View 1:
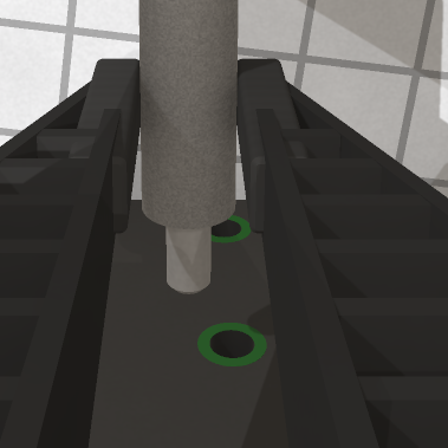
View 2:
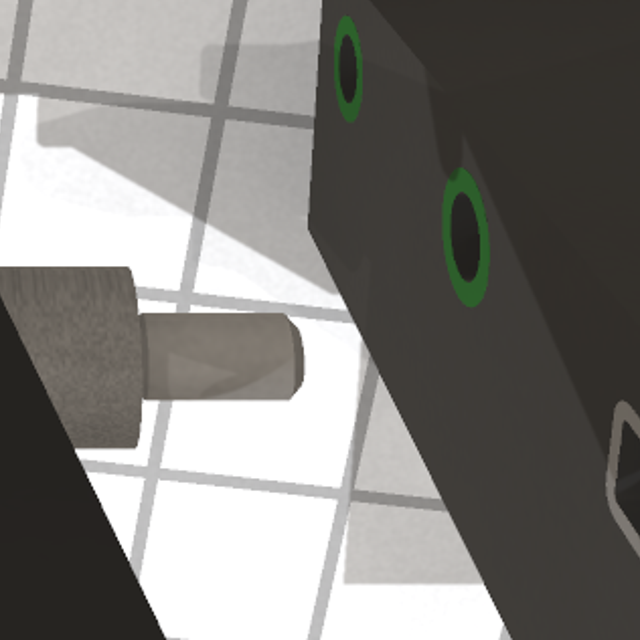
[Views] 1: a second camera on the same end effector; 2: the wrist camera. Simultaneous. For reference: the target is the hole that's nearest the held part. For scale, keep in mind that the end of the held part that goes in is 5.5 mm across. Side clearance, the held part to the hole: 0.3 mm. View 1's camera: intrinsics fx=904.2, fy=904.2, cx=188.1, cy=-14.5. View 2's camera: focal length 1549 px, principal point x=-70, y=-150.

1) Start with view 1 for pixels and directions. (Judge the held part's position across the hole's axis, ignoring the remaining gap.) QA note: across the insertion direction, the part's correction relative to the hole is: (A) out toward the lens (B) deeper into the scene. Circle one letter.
B
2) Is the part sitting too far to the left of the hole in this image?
Yes
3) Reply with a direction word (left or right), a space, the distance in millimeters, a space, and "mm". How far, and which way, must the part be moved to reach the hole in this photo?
right 5.7 mm
